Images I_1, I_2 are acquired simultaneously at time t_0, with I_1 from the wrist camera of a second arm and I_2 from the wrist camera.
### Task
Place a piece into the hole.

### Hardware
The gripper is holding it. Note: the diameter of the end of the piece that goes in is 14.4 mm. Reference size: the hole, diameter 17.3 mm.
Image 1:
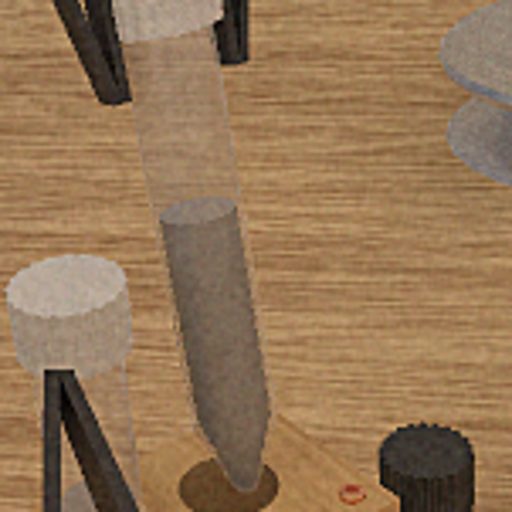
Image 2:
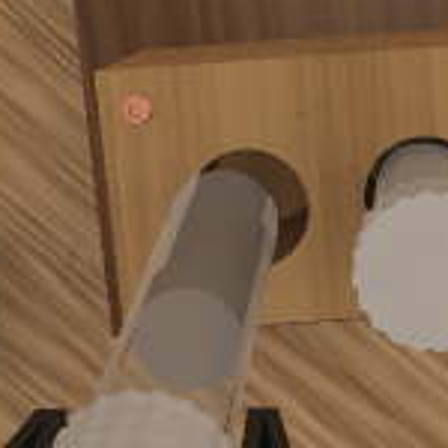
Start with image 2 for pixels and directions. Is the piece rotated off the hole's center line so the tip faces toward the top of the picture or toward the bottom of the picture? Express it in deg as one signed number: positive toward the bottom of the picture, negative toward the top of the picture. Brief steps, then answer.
Tip at [234, 189]
50 mm back along its center line: [188, 338]
If it were straight, that would be at [188, 261]
The difference has a component of 78.1 px toward the bottom of the picture
At about 8.85 px/mm, that's 78.1 / 8.85 = 8.8 mm
Its rear end leans asin(8.8 / 50) = 10° that way, so its tip points toward the top of the picture
So: -10
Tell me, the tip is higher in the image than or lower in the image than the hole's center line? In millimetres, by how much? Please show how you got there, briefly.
Tip at [234, 189], hole at [248, 209]
Gap along the axis ≈ 0.7 mm
Pushed straight in, it lands at [235, 188]
Its miss has a component of 21.2 px toward the top of the picture
Scale that way ≈ 6.99 px/mm
Offset = 21.2 / 6.99 = 3.0 mm
So: 3.0 mm higher
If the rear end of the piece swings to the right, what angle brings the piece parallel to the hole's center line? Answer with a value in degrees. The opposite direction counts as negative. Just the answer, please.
0
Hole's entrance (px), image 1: [228, 486]
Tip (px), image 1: [246, 488]
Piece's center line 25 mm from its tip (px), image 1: [223, 355]
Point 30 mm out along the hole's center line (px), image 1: [215, 339]
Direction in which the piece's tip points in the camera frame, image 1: [0.20, 0.92, 0.35]
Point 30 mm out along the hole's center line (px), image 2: [226, 251]
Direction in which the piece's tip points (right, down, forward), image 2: [0.01, -0.41, 0.91]
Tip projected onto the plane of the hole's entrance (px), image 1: [247, 491]
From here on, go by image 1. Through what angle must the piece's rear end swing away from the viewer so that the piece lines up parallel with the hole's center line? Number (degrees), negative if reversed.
-9
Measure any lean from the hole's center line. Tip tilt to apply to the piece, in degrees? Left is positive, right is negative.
+5°
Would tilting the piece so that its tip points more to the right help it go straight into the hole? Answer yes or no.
no
